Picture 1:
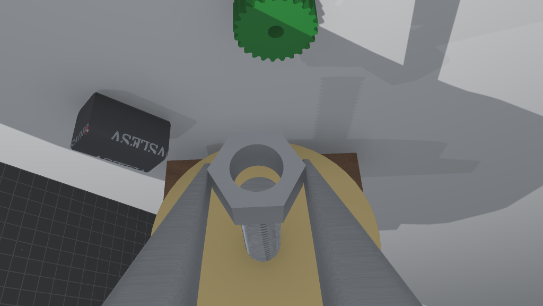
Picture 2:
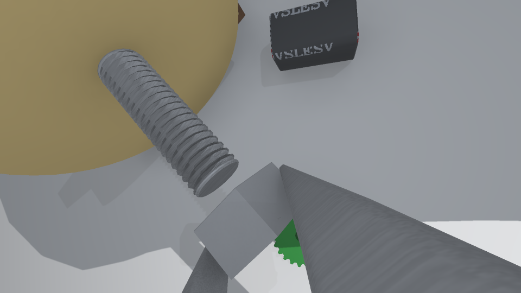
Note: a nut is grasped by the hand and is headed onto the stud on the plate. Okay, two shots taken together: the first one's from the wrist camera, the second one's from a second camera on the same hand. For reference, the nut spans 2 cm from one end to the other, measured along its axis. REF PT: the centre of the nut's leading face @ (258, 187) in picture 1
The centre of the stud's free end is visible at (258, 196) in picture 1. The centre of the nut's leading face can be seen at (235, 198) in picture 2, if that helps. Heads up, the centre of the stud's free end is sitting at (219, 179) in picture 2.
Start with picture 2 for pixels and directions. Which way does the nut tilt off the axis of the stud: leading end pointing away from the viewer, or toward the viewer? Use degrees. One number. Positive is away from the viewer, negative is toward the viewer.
-0.4
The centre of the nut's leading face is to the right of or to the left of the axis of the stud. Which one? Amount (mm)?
Left, 0.1 mm
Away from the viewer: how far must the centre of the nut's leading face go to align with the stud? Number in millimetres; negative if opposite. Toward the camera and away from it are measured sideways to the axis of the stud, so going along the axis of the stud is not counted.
0.0
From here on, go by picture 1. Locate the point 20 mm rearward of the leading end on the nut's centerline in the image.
(256, 167)
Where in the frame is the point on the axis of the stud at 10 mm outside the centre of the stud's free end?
(258, 187)
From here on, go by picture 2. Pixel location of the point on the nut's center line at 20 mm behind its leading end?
(268, 235)
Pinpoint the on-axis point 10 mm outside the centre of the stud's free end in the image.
(234, 197)
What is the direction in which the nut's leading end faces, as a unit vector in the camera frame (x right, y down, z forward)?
[-0.68, -0.70, 0.22]
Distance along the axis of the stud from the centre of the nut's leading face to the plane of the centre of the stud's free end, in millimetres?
10.9 mm
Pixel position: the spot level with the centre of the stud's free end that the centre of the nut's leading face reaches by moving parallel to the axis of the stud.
(219, 179)
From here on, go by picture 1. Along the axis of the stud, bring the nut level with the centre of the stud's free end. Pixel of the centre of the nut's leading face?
(258, 196)
